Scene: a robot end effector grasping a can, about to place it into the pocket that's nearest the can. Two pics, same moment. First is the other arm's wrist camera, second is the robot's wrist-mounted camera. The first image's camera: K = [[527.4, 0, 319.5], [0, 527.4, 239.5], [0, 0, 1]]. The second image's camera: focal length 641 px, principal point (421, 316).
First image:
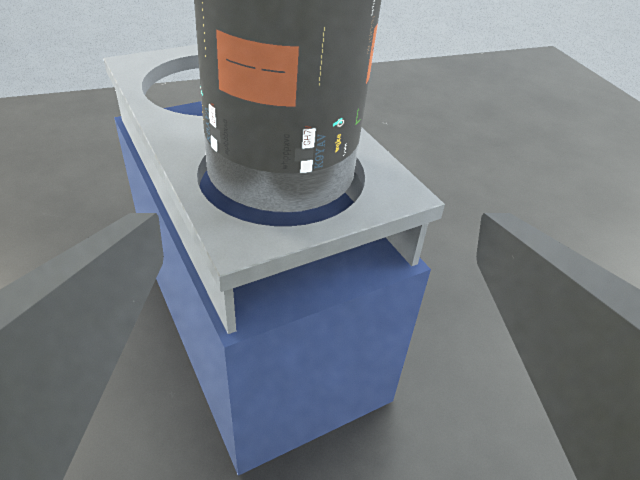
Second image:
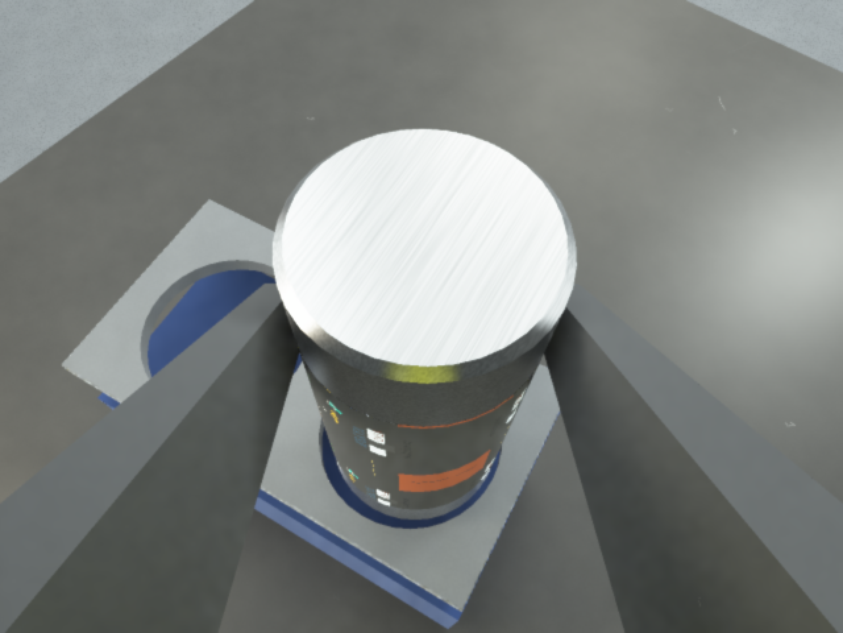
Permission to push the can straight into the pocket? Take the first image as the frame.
Yes. It's lined up and straight, so guide it straight in.
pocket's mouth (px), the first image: (282, 171)
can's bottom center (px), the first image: (281, 169)
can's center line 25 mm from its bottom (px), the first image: (283, 106)
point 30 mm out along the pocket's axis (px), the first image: (283, 96)
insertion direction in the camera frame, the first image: [-0.06, 0.74, 0.68]
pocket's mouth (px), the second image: (410, 433)
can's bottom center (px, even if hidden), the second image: (414, 438)
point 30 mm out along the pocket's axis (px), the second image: (409, 402)
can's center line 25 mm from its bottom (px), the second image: (416, 413)
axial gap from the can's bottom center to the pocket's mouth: 3.2 mm
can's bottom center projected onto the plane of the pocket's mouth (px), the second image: (414, 441)
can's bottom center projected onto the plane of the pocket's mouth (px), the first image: (281, 176)
